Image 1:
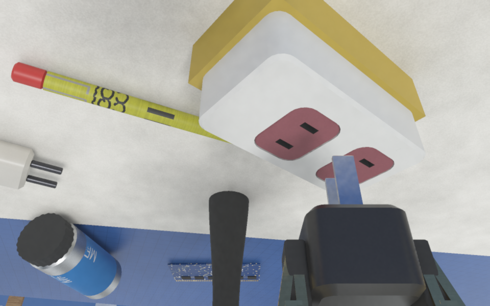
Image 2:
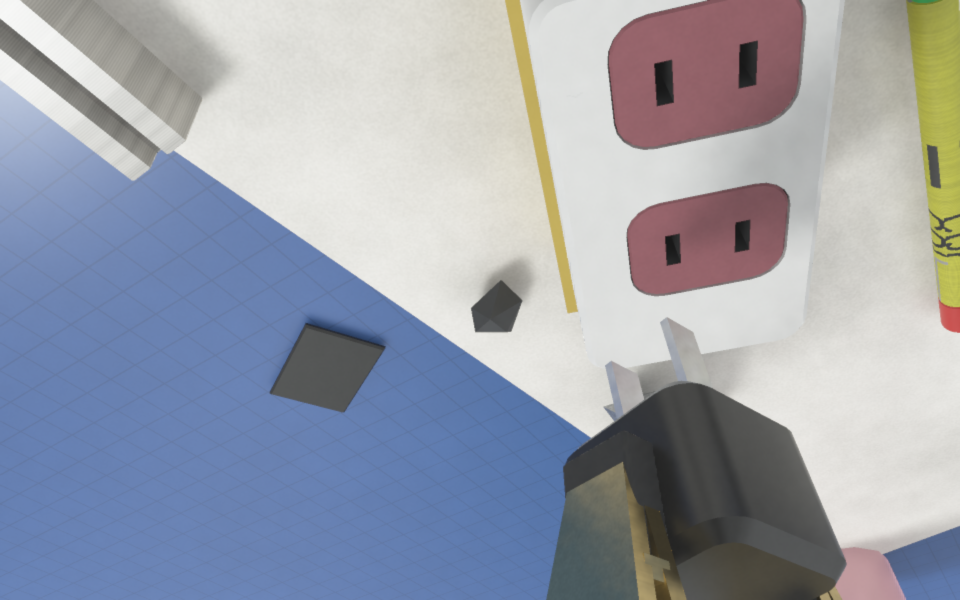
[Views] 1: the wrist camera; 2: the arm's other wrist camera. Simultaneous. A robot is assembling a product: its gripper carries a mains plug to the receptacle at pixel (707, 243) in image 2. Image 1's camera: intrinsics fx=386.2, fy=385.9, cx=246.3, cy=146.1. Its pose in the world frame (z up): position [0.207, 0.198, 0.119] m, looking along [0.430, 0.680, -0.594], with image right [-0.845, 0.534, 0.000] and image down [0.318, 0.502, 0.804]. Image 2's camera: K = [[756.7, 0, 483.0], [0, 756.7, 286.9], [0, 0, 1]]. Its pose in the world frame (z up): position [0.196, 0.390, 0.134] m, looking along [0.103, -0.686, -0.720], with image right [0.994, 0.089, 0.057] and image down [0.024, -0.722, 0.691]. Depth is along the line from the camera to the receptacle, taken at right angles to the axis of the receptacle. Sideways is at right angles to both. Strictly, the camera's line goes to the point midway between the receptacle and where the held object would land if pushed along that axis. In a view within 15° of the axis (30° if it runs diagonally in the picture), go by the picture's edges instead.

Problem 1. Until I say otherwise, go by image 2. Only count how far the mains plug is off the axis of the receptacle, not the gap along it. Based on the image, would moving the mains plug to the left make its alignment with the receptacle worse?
Yes
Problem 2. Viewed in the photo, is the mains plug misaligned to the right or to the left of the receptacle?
Left
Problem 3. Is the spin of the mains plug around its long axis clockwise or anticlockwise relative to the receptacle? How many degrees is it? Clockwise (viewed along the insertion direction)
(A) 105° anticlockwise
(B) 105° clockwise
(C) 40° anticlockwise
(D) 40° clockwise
C
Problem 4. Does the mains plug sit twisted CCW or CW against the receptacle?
It sits twisted 40° CCW.
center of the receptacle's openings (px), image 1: (296, 136)
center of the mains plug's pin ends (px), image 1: (338, 167)
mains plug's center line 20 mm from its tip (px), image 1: (348, 226)
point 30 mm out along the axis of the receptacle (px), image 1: (303, 208)
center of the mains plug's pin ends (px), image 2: (647, 347)
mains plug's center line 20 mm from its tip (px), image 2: (676, 449)
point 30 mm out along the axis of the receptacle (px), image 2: (759, 368)
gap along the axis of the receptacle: 21.9 mm
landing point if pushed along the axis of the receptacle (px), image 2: (622, 259)
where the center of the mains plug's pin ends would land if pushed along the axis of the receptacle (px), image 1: (329, 115)
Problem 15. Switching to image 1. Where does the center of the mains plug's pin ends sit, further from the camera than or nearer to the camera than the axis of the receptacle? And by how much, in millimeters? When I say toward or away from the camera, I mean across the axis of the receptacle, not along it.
9.4 mm nearer
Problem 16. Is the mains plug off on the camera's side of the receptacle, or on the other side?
the camera's side
